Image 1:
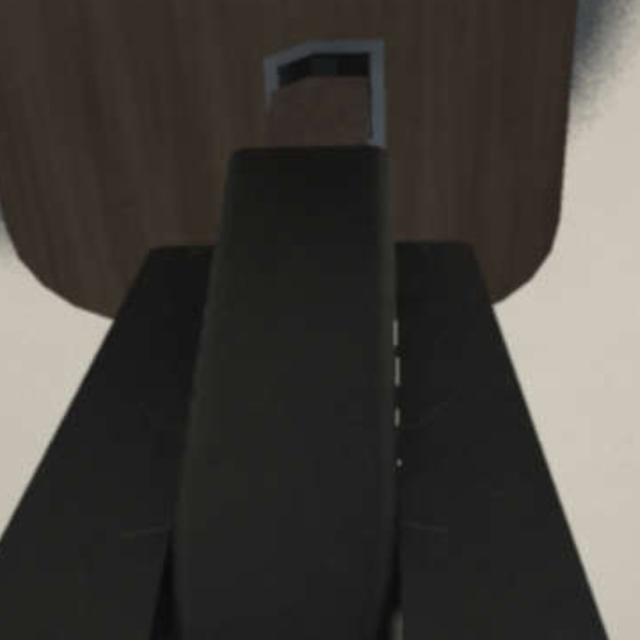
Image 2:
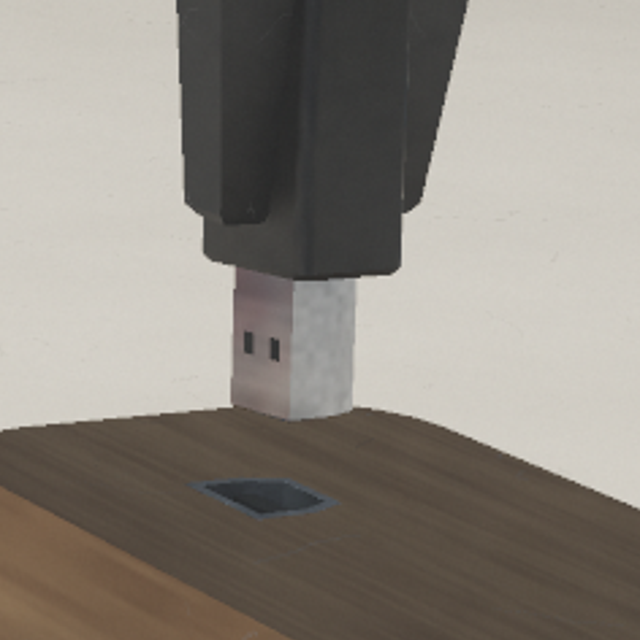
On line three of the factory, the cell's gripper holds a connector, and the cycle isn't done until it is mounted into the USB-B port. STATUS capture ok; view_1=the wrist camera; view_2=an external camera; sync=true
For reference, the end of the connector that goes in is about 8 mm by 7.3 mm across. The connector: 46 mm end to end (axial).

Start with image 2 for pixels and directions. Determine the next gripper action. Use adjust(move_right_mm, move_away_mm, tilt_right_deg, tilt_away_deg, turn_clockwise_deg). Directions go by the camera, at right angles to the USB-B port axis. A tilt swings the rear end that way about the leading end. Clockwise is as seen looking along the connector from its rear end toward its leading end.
adjust(-1.6, 2.3, 3, -4, 0)
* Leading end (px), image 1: (321, 118)
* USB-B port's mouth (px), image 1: (325, 96)
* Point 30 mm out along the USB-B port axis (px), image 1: (306, 342)
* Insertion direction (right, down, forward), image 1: [0.00, -0.53, 0.85]
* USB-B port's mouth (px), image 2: (267, 496)
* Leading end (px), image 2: (295, 411)
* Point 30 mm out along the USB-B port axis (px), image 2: (301, 143)
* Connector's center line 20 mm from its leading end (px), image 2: (303, 169)
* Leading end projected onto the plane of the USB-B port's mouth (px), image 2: (286, 505)
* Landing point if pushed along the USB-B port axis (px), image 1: (325, 67)
